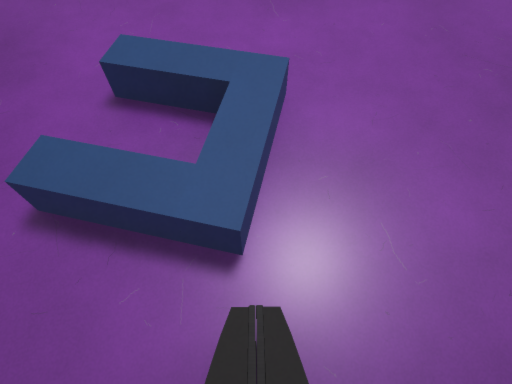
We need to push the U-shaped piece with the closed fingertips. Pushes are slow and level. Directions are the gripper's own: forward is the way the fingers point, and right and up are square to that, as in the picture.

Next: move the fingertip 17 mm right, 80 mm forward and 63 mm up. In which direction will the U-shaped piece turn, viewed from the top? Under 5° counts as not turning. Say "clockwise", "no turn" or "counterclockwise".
no turn
